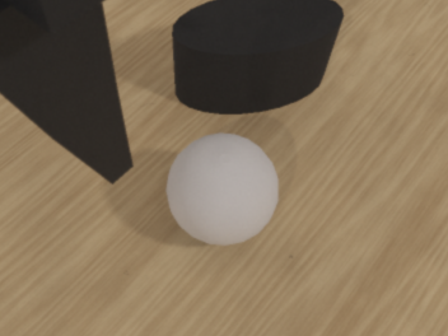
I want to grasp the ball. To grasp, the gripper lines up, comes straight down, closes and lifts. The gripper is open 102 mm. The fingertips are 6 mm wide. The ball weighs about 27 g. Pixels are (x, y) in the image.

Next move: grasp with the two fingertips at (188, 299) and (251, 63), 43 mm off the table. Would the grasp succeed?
No
